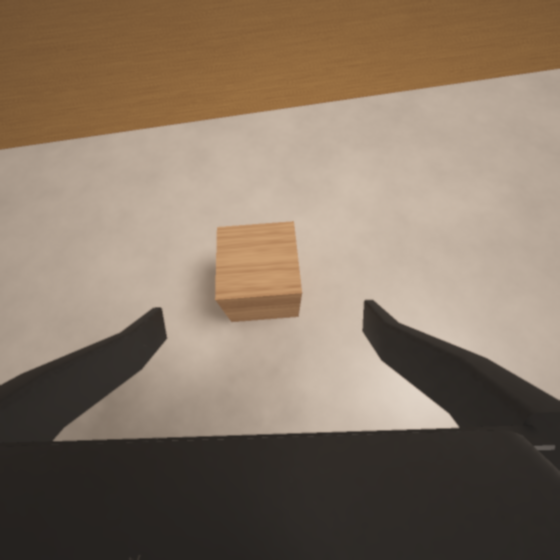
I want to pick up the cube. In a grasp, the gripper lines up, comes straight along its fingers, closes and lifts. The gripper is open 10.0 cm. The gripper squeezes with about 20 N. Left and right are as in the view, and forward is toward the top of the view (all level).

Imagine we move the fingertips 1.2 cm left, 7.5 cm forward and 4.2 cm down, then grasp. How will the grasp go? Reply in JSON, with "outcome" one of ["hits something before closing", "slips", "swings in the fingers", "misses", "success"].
{"outcome": "success"}

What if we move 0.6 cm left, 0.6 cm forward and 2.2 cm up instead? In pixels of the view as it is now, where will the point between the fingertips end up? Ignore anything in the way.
[246, 293]

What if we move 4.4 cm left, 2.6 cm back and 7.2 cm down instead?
[209, 382]

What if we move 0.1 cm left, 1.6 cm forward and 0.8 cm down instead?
[263, 295]

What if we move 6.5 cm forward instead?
[266, 213]

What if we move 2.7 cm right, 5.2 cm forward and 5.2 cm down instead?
[306, 270]

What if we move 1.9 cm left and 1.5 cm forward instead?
[227, 292]

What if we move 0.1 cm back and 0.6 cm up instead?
[262, 318]

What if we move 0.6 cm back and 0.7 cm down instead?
[264, 335]
